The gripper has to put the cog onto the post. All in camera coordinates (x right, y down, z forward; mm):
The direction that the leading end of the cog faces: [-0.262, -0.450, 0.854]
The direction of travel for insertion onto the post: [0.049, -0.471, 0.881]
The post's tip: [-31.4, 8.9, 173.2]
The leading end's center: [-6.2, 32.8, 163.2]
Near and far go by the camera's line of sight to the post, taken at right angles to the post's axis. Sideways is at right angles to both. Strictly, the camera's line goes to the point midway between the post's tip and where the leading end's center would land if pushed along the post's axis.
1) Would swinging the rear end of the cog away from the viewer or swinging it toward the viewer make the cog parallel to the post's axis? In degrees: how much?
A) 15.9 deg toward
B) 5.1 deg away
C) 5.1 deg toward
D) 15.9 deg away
B
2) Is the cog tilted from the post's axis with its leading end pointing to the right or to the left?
left
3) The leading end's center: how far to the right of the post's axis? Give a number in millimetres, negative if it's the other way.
29.4
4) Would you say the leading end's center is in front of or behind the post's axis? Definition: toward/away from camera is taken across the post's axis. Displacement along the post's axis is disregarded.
behind
